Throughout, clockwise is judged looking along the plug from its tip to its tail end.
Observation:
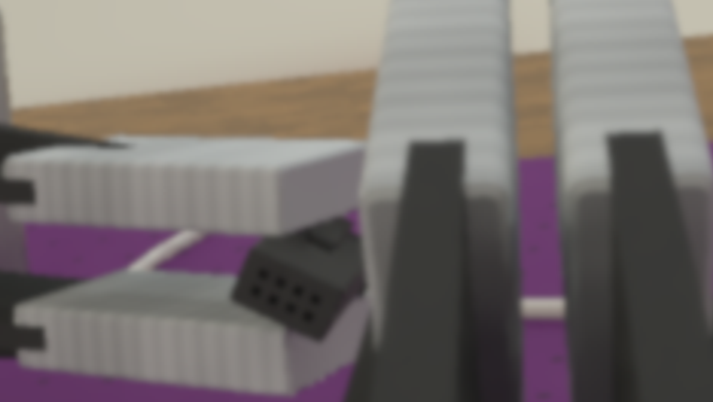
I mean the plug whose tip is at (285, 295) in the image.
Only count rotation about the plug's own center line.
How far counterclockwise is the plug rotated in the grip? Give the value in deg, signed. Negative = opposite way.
-26
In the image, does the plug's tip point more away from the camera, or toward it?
toward
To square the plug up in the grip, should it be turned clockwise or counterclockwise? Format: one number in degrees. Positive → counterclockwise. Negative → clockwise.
26
